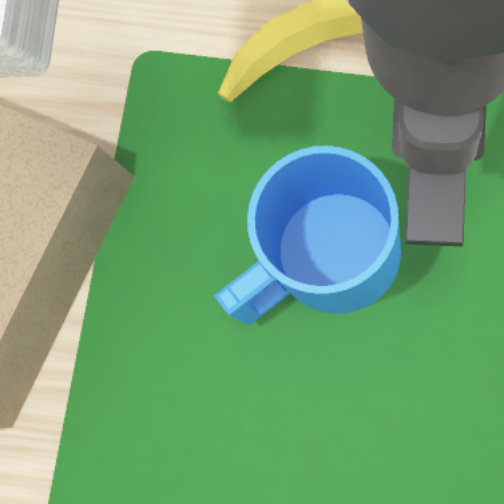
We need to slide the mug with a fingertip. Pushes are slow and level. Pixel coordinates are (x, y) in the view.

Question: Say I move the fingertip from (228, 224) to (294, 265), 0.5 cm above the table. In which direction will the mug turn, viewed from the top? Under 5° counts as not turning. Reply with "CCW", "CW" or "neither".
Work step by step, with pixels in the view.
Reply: In the view, it goes mostly right.
The center of mass is at (322, 245). Projected to the push's height, it's at (328, 256).
The push's line passes below the center of mass.
Pushing right, below the center of mass, turns it counterclockwise.
Answer: CCW
